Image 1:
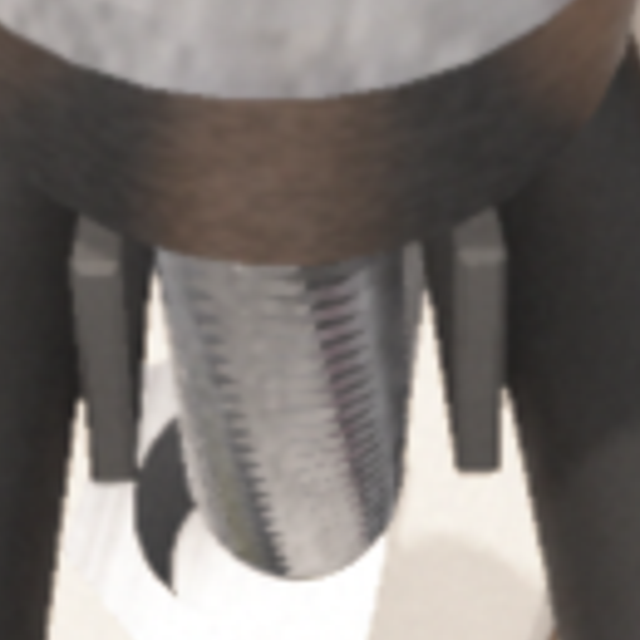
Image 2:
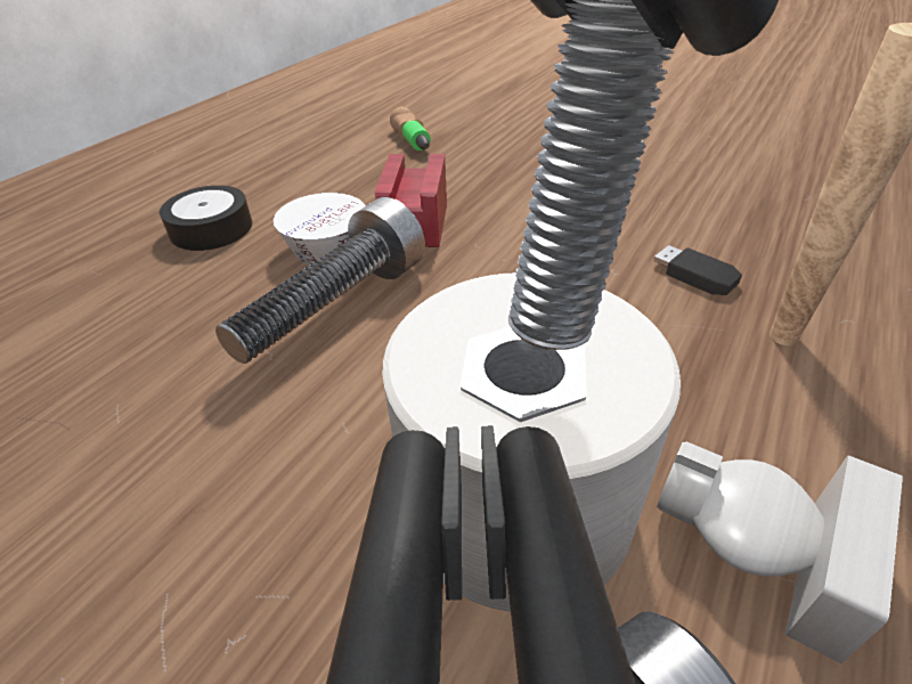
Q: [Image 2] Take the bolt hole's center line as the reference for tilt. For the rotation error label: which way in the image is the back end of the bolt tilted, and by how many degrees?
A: Right, 6°

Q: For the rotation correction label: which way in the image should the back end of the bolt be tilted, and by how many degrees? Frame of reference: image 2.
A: Left, 6°

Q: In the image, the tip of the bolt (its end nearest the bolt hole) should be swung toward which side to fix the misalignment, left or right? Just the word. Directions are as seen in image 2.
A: right

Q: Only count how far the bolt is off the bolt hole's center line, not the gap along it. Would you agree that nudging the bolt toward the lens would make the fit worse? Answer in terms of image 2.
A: Yes

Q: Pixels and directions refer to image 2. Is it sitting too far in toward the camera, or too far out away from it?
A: Too far in toward the camera

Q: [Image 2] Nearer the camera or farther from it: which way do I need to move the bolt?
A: Farther from it.

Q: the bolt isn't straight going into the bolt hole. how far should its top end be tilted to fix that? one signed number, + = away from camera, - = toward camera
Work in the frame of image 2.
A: -7°

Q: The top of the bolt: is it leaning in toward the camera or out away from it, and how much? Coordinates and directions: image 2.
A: Out away from the camera, 7 degrees

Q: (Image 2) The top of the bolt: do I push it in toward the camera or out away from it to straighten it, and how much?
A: In toward the camera, 7 degrees

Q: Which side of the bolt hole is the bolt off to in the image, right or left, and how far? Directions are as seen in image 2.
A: Right, 5.0 mm

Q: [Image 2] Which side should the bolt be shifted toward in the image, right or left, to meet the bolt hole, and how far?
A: Left, 5.0 mm

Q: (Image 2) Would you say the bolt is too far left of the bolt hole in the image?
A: No
